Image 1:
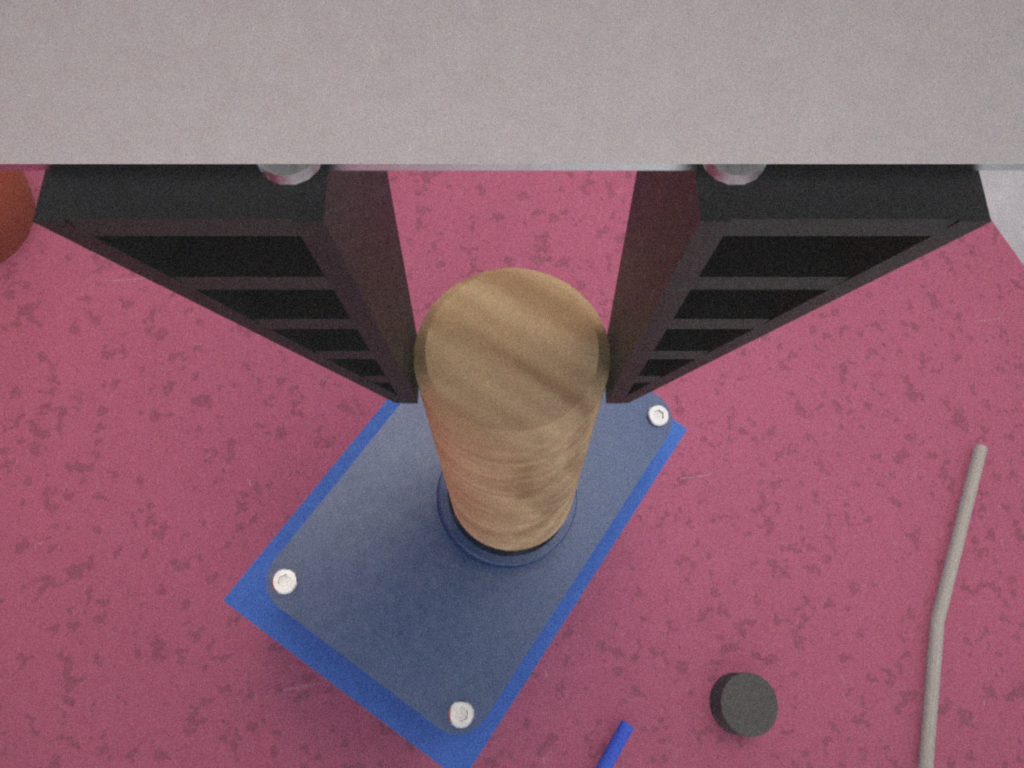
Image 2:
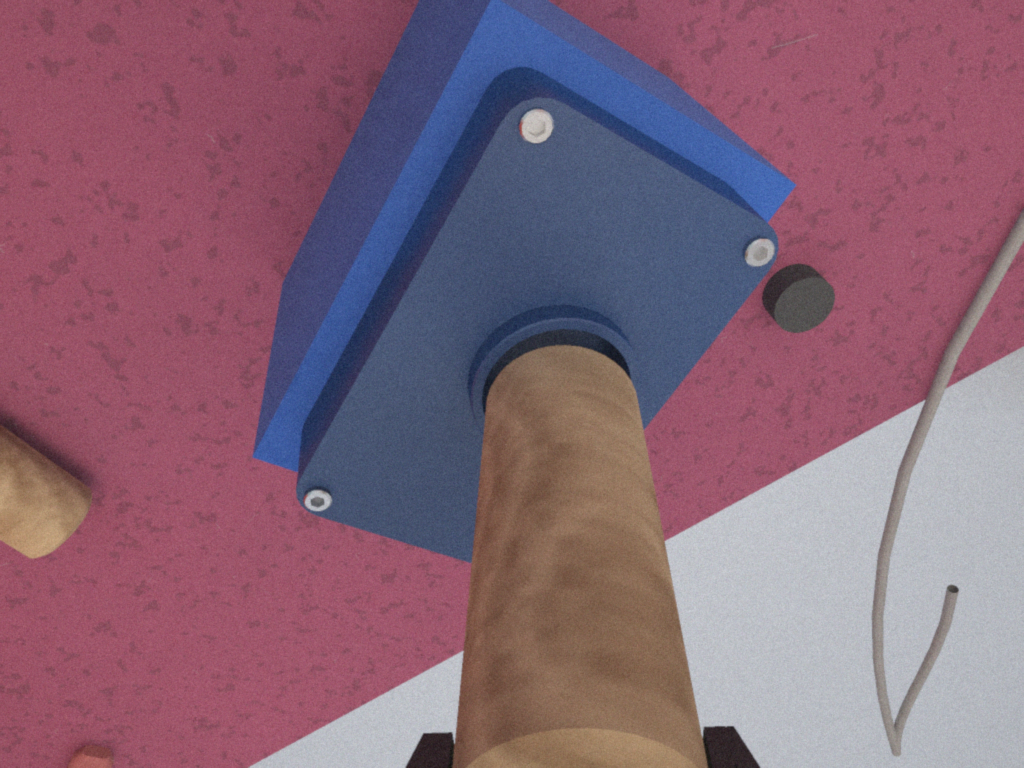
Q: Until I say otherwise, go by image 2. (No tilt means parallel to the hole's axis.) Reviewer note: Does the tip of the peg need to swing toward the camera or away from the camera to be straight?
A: The tip needs to swing 5° toward the camera.
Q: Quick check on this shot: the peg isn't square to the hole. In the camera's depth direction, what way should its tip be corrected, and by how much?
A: Toward the camera, 5°
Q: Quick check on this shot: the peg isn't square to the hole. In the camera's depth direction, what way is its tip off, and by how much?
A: Away from the camera, 5°
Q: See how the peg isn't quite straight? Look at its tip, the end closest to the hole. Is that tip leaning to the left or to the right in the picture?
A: Right
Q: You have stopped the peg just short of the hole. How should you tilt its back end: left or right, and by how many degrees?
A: Right, 9°
